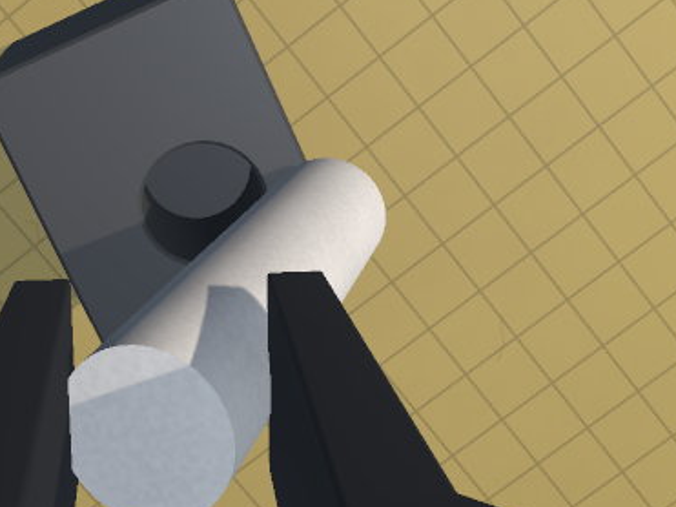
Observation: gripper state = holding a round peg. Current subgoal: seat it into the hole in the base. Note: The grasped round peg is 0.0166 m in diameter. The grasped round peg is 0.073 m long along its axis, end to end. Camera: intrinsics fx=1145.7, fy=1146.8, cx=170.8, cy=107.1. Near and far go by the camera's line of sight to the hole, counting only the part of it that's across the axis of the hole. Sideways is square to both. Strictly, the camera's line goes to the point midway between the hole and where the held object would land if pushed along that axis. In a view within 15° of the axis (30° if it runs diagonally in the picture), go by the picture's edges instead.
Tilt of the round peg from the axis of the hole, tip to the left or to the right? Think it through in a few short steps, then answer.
Tip at (328, 213)
50 mm back along its center line: (224, 338)
If it were straight, that would be at (403, 345)
The difference has a component of 165.1 px to the left
At about 9.58 px/mm, that's 165.1 / 9.58 = 17.2 mm
Its back end leans asin(17.2 / 50) = 20° that way, so its tip points to the right
=> right
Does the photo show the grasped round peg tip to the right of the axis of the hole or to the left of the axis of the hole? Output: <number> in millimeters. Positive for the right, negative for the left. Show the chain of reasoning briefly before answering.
Tip at (328, 213), hole at (203, 204)
Gap along the axis ≈ 4.3 mm
Pushed straight in, it lands at (324, 205)
Its miss has a component of 113.1 px to the right
Scale that way ≈ 6.7 px/mm
Offset = 113.1 / 6.7 = 16.9 mm
=> 16.9
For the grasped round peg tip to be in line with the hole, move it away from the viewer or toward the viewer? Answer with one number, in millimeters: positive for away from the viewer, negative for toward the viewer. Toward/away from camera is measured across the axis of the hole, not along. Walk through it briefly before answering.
Tip at (328, 213), hole at (203, 204)
Gap along the axis ≈ 4.3 mm
Pushed straight in, it lands at (324, 205)
Its miss has a component of 42.7 px away from the viewer
Scale that way ≈ 6.46 px/mm
Offset = 42.7 / 6.46 = 6.6 mm
=> -6.6
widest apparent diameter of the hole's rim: 123 px
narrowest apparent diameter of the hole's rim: 118 px
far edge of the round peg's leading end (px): (345, 266)
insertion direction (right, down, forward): [-0.02, -0.18, 0.98]
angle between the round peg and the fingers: 21°
